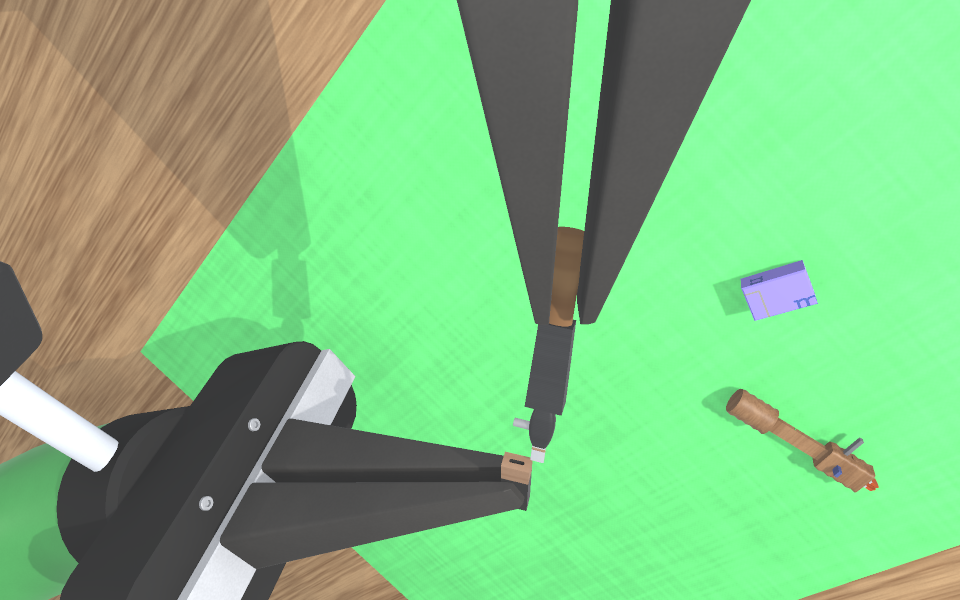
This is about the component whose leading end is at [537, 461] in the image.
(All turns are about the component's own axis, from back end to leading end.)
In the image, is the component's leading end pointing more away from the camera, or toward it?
Away
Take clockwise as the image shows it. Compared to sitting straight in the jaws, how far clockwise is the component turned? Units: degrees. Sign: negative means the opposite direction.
17
